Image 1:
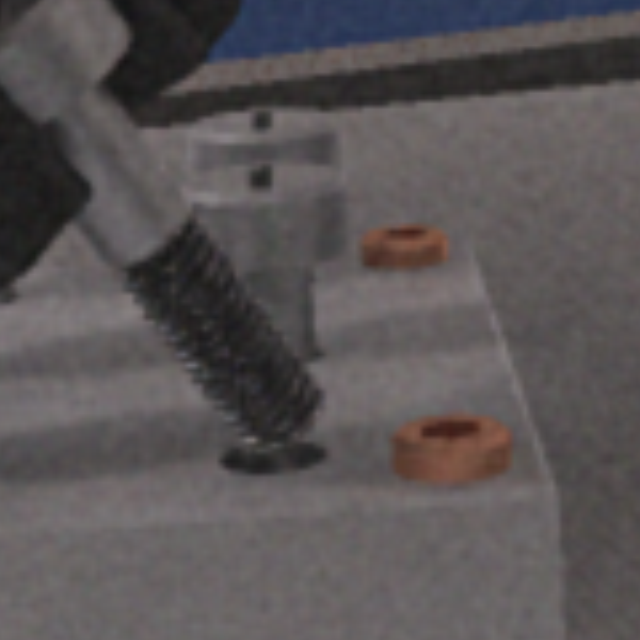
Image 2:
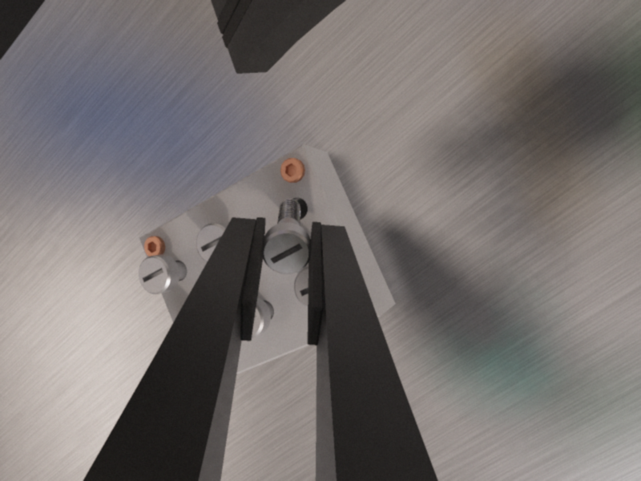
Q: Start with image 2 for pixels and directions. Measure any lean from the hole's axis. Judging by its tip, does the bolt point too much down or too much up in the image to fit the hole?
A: up

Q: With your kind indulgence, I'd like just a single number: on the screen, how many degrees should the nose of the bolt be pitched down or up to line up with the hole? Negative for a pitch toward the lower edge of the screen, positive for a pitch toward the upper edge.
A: -21°

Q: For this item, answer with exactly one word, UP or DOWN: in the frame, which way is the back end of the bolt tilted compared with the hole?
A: DOWN

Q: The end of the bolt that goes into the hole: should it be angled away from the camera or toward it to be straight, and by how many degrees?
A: Toward the camera, 23°

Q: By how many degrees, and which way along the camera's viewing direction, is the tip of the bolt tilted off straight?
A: 23° away from the camera

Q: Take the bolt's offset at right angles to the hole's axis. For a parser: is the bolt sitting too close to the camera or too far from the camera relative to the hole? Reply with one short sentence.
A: It is too far from the camera.

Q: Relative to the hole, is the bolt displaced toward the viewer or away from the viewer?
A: Away from the viewer

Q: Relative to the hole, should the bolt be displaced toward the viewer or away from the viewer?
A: Toward the viewer
